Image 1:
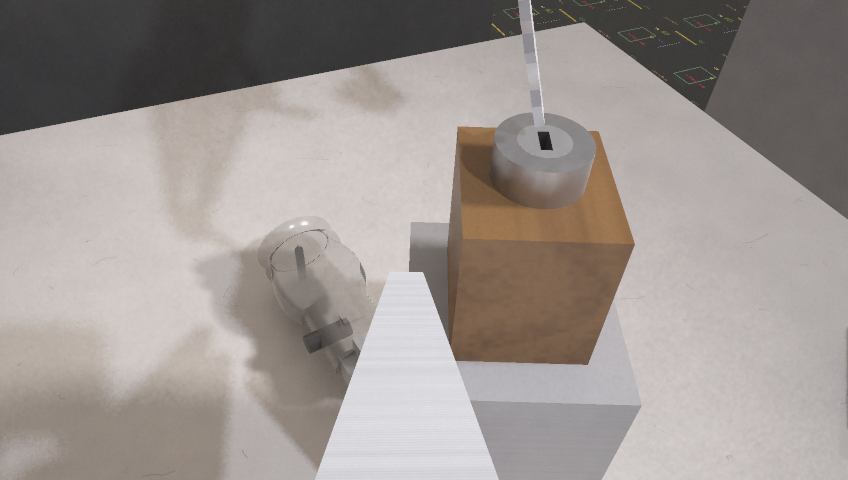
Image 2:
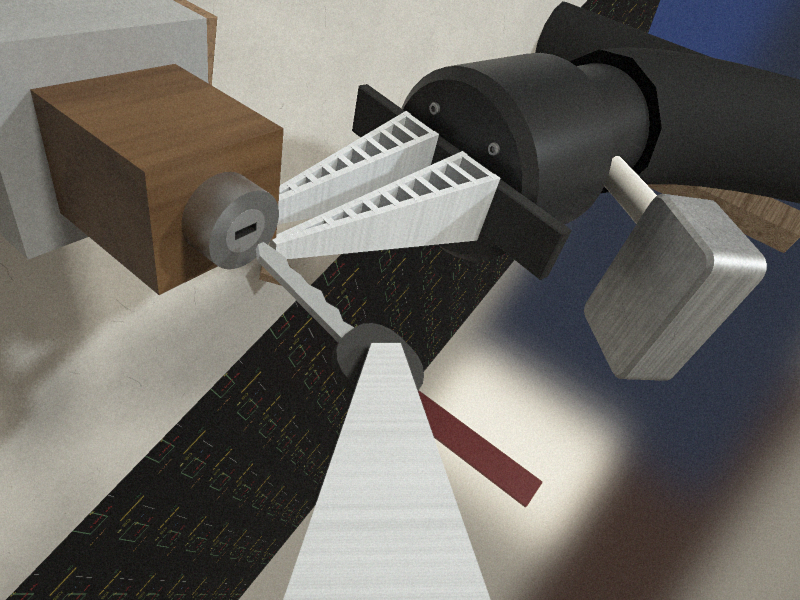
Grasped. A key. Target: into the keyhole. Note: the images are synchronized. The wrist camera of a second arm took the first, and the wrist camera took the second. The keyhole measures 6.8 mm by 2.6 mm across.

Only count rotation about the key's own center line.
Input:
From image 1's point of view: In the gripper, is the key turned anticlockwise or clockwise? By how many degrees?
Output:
5 degrees clockwise
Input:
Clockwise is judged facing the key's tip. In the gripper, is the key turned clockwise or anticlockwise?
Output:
Anticlockwise
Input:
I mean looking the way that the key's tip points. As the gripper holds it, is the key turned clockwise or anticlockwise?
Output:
Clockwise
